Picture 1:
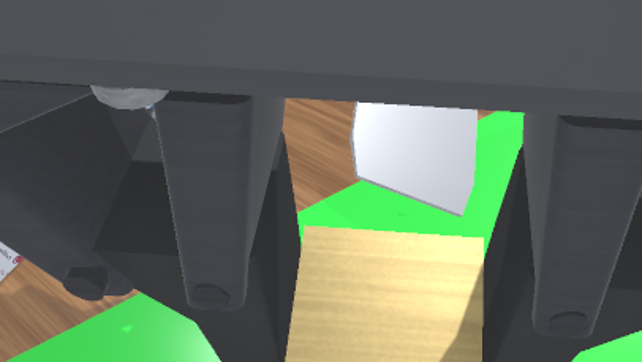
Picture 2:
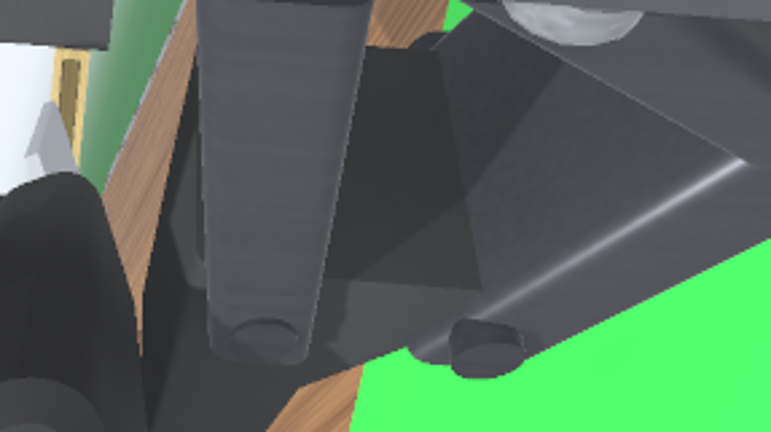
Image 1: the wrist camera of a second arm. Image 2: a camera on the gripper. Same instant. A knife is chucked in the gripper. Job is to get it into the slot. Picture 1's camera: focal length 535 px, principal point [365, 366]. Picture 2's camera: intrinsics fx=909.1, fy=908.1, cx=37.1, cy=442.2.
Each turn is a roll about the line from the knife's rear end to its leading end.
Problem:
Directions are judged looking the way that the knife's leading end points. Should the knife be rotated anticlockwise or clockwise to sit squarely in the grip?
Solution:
Clockwise

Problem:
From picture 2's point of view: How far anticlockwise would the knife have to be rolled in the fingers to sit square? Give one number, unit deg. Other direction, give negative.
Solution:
-23

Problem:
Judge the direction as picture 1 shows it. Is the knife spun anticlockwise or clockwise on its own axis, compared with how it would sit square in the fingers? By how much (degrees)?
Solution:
23° clockwise
